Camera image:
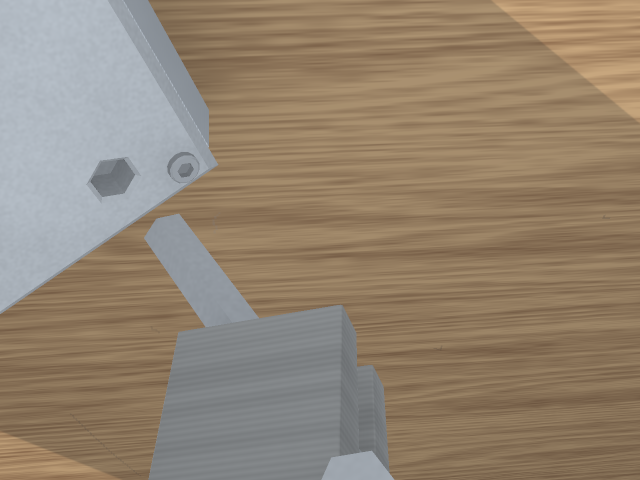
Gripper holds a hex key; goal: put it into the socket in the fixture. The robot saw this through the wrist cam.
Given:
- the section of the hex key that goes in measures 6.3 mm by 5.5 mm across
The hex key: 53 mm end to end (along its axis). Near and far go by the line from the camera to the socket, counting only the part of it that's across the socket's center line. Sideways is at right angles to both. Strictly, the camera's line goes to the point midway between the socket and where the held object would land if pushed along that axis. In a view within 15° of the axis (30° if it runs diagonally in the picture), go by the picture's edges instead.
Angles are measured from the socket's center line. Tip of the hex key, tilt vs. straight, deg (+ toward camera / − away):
6°
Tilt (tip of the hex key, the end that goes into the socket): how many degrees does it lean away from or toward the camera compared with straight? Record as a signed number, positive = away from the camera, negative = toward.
-6°
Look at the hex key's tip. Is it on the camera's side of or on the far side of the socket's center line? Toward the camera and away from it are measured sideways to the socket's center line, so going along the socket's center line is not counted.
Camera's side
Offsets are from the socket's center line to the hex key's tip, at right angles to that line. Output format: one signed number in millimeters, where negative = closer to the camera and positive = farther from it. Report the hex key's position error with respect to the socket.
-4.3
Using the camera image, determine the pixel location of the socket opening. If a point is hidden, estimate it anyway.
(114, 180)
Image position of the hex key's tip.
(165, 231)
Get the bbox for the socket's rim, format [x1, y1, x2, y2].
[93, 161, 135, 198]
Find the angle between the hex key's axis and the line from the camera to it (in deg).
46
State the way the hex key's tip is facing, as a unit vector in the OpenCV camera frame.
[-0.55, -0.59, 0.60]
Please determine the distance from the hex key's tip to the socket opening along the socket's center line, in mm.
22.5
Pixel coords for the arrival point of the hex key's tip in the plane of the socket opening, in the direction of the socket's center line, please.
(110, 154)
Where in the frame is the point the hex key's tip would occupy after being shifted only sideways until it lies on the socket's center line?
(168, 258)
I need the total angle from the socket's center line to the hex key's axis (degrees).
6
